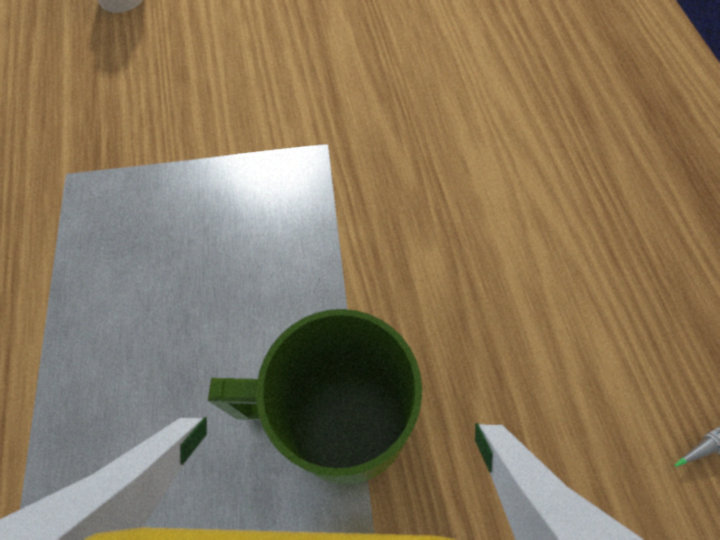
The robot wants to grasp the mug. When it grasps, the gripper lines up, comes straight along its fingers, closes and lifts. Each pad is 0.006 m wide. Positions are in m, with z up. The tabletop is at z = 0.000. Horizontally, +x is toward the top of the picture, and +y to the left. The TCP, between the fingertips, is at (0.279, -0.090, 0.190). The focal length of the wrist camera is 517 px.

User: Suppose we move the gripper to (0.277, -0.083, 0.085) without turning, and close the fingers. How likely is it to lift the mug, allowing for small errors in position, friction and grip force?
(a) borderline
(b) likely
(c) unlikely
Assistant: c

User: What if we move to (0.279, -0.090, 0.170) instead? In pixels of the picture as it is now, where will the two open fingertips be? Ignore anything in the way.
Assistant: (224, 433) and (463, 439)

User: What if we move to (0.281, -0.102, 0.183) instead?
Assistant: (253, 422) and (511, 428)

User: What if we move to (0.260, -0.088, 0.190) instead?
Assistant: (194, 496) and (477, 503)

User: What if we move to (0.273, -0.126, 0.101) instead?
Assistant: (340, 466) and (520, 471)

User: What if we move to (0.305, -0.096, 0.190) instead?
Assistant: (236, 343) and (487, 347)

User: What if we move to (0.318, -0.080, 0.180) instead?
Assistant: (202, 315) and (432, 319)

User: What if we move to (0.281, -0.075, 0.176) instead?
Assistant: (177, 425) and (422, 431)

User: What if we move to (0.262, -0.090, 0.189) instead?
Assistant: (200, 487) and (480, 495)
